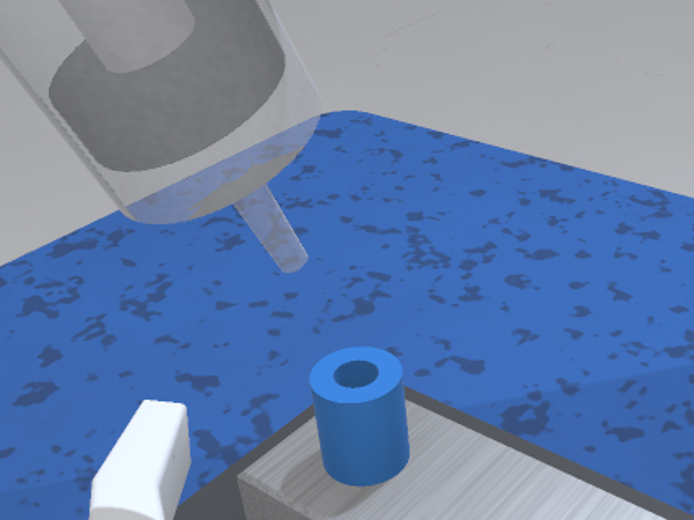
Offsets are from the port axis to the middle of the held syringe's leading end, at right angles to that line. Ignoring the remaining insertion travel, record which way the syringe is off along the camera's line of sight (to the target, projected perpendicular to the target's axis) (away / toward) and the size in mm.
Toward, 8.2 mm
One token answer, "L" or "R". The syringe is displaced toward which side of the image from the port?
L
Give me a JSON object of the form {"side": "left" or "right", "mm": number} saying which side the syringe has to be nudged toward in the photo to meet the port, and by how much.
{"side": "right", "mm": 5.1}
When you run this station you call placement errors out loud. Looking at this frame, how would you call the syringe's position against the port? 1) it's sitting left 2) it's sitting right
1
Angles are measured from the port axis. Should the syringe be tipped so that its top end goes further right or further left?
right
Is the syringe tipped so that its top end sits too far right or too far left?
left
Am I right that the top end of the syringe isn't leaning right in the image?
Yes
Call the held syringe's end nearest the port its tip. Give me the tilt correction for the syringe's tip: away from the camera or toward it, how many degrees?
Toward the camera, 8°
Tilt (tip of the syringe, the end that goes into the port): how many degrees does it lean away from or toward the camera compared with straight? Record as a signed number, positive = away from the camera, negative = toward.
8°
